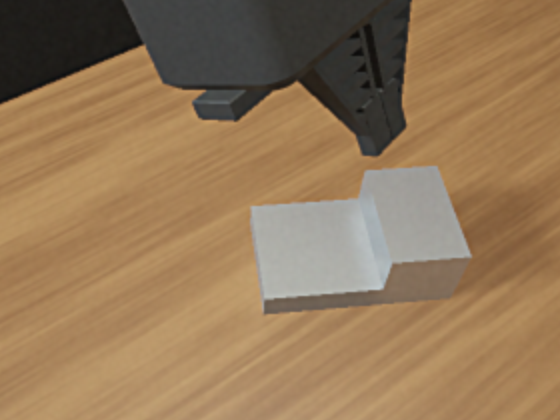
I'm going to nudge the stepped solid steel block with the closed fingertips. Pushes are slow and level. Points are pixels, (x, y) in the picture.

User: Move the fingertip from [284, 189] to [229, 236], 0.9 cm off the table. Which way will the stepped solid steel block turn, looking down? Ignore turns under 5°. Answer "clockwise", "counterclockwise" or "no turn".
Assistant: counterclockwise
